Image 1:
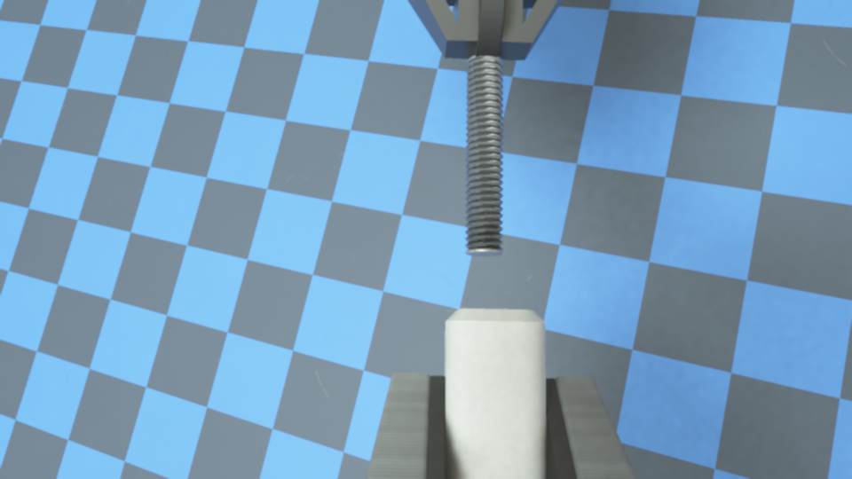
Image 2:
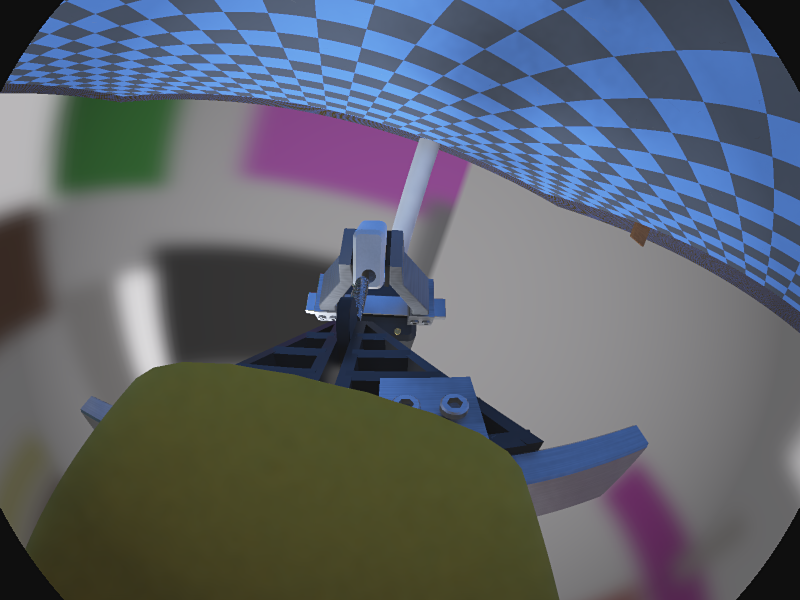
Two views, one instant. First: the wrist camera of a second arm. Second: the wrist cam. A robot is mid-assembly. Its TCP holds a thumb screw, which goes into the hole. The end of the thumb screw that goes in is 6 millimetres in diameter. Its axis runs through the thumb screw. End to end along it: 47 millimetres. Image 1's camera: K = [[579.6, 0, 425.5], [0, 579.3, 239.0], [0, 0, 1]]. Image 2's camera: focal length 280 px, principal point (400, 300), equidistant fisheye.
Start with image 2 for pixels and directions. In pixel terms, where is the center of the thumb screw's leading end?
(362, 282)

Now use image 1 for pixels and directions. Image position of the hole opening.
(495, 310)

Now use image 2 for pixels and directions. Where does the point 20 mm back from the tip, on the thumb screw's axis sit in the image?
(356, 304)

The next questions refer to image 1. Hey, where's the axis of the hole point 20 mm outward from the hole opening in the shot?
(496, 181)

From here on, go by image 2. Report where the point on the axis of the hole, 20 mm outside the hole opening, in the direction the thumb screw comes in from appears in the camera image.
(363, 295)

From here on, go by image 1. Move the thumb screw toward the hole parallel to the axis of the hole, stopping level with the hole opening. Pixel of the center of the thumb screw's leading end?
(483, 309)

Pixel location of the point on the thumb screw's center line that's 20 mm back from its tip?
(484, 129)

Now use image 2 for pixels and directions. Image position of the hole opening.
(368, 276)

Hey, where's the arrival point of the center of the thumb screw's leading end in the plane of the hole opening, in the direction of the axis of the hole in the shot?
(364, 275)

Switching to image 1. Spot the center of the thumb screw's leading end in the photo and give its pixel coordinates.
(483, 254)
